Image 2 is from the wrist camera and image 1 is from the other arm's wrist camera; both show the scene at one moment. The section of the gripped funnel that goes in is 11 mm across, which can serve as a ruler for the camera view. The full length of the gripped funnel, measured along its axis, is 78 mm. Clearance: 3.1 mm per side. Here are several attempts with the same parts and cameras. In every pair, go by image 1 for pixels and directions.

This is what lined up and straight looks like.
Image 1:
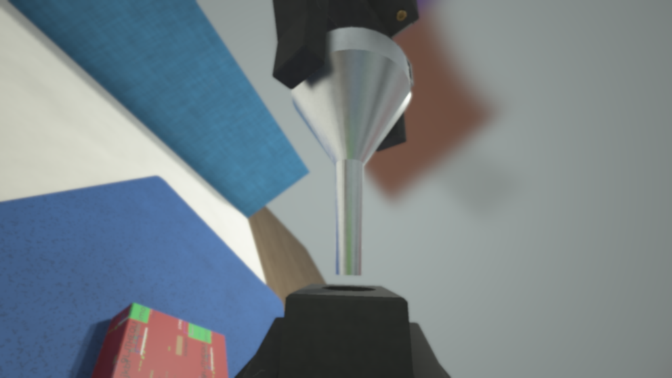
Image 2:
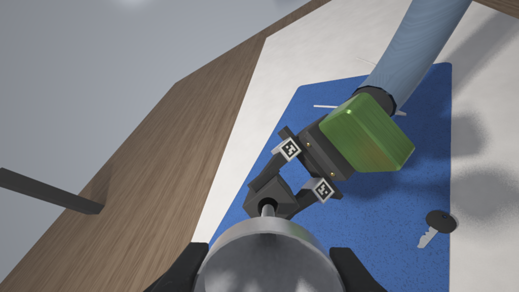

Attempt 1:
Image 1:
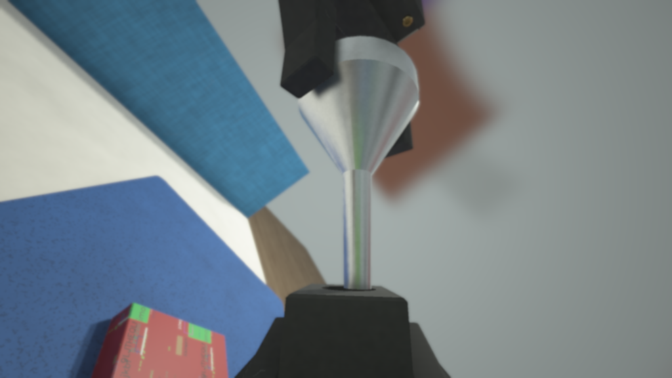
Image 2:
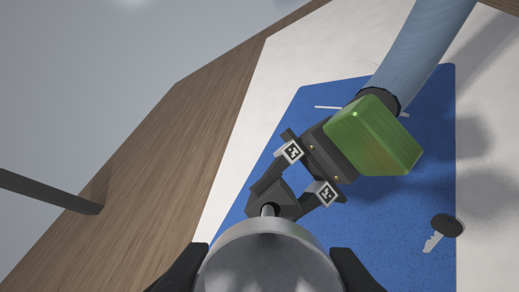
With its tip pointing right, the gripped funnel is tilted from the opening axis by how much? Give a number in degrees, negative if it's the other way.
-0.1
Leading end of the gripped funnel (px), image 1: [357, 287]
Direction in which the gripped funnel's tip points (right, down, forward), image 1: [-0.03, 0.94, -0.33]

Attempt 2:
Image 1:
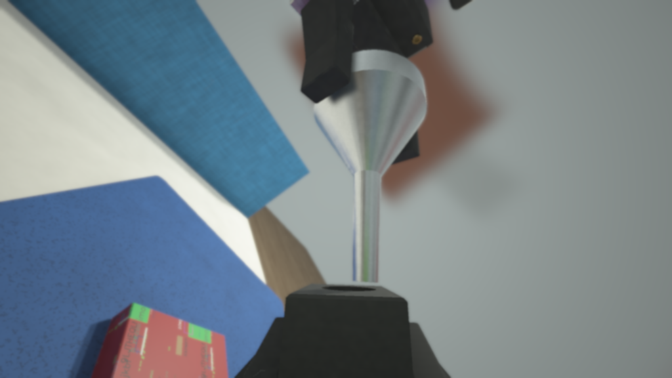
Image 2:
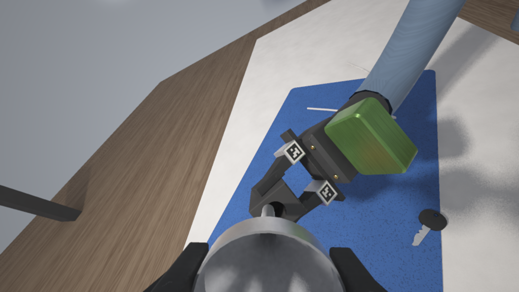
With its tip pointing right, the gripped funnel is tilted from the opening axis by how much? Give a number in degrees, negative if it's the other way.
-2.1
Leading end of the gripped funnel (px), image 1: [365, 281]
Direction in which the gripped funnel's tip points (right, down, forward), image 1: [-0.07, 0.92, -0.39]

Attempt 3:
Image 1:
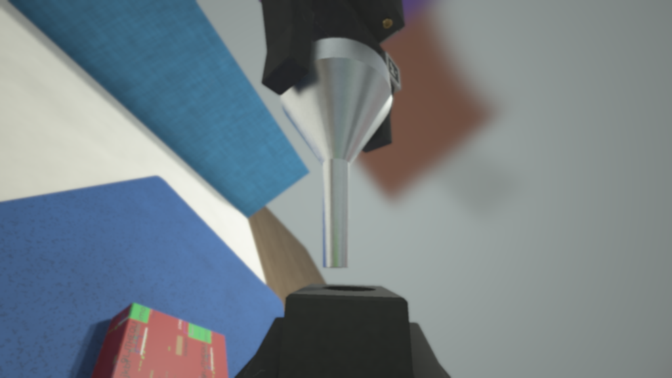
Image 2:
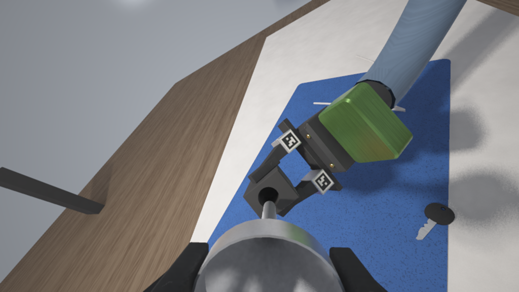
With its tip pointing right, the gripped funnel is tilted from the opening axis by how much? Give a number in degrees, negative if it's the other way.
1.5
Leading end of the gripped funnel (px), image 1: [335, 267]
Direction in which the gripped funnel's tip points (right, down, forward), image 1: [0.00, 0.93, -0.37]
